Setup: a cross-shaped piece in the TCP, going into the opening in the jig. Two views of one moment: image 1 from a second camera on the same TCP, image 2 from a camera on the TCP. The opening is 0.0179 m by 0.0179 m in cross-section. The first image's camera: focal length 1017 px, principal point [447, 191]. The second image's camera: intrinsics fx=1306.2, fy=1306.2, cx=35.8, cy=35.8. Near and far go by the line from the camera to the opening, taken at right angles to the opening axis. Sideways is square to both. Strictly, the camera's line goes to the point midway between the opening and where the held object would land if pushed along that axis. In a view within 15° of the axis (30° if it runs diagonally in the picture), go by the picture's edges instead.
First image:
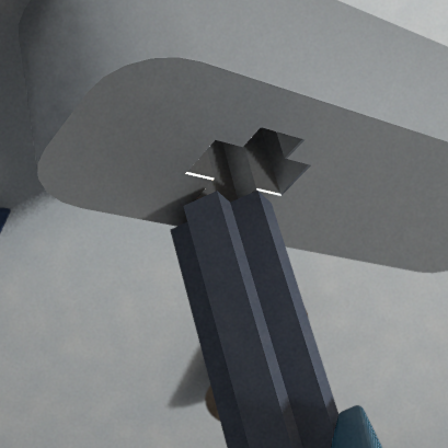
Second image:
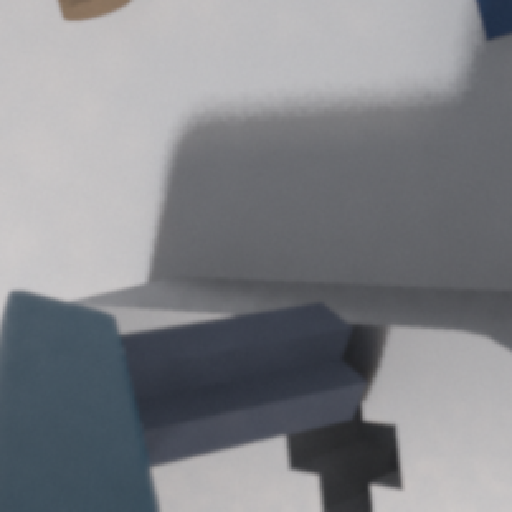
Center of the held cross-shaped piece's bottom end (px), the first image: [221, 216]
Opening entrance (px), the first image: [250, 169]
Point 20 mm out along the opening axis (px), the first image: [279, 273]
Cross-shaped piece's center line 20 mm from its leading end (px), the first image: [252, 324]
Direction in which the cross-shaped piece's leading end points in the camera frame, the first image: [-0.34, -0.83, 0.44]
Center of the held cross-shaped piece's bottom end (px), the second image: [317, 364]
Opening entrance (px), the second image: [340, 447]
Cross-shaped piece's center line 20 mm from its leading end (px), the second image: [209, 385]
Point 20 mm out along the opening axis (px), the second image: [243, 487]
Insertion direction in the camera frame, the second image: [0.75, -0.03, 0.66]
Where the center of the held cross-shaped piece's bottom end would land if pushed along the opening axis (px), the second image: [321, 362]
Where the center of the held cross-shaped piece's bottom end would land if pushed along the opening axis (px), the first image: [220, 211]

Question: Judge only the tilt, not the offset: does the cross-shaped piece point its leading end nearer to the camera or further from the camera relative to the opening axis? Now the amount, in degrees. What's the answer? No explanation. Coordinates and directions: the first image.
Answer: 6 degrees nearer

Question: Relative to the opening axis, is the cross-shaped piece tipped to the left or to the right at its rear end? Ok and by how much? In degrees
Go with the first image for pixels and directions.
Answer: 1 degree right

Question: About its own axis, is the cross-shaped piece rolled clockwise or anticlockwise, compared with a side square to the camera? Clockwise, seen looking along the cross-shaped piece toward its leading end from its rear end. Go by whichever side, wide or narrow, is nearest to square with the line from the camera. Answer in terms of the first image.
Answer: Anticlockwise

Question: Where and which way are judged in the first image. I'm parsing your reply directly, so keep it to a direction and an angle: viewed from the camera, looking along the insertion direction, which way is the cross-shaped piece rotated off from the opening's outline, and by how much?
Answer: clockwise 31°

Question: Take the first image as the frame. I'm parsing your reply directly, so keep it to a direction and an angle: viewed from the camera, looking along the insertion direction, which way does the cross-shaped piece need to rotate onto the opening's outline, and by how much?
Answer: counterclockwise 31°

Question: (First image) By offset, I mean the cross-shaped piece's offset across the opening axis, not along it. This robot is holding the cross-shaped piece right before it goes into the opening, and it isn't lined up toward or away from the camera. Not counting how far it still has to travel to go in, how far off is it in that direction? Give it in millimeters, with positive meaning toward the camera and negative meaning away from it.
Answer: -9.3 mm

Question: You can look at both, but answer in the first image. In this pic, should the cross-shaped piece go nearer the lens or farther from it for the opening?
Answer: Nearer

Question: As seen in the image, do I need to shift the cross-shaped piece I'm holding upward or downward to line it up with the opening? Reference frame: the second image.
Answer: downward

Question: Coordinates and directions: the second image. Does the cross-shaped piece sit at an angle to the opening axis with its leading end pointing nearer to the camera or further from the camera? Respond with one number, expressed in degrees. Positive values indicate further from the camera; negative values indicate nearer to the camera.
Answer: -3
